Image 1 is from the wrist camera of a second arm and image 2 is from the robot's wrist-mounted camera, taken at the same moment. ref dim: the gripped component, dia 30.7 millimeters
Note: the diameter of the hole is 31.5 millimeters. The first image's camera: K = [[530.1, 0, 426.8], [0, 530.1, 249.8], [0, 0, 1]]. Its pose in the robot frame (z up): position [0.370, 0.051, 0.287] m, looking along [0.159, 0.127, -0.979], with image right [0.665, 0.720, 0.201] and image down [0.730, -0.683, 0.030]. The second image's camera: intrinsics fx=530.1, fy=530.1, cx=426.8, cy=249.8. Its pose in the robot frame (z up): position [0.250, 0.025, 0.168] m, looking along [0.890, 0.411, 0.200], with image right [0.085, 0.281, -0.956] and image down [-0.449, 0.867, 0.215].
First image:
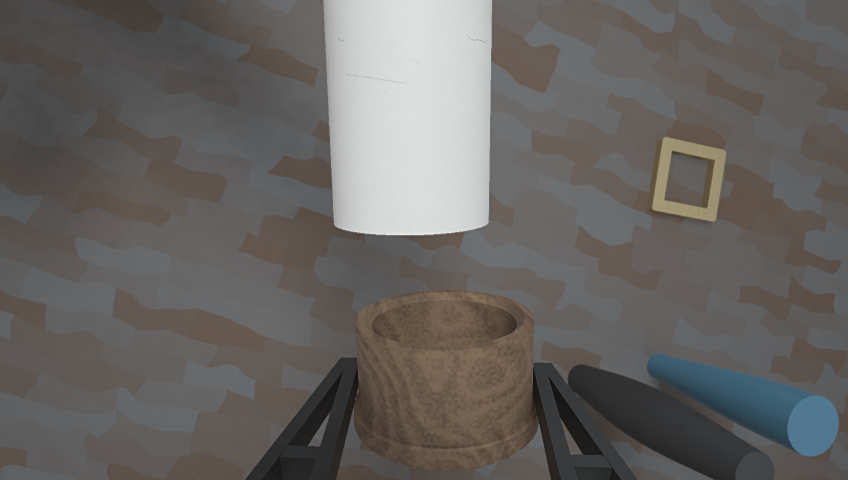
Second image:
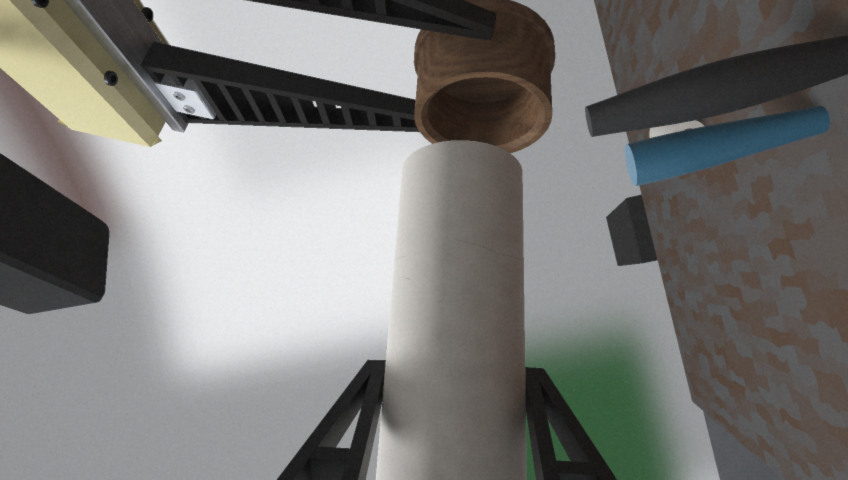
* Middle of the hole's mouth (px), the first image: (444, 315)
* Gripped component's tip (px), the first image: (411, 220)
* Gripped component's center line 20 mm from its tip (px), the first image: (409, 117)
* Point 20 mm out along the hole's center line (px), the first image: (442, 224)
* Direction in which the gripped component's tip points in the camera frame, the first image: [0.01, 0.98, 0.21]
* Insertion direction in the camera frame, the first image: [0.03, 0.98, 0.21]
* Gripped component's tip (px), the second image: (461, 174)
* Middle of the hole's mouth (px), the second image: (482, 119)
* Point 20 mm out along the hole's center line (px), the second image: (481, 181)
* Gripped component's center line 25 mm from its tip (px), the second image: (458, 265)
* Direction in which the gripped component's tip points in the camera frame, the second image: [0.06, -0.93, 0.38]
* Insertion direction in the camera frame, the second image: [0.06, -0.92, 0.39]
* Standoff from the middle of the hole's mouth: 22 mm
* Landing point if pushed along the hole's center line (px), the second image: (464, 105)
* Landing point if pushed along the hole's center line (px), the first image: (414, 324)
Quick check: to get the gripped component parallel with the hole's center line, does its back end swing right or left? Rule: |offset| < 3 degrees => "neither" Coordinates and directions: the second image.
neither
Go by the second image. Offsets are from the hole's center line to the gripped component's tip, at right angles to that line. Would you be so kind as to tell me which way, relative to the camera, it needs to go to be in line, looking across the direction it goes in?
Away from the camera
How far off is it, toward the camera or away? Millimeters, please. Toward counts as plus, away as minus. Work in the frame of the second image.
+6 mm
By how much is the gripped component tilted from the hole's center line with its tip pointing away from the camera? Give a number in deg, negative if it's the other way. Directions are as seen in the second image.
-1
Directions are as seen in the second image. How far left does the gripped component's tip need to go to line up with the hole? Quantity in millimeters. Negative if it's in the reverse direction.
-5
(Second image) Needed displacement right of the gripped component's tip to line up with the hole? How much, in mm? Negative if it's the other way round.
5
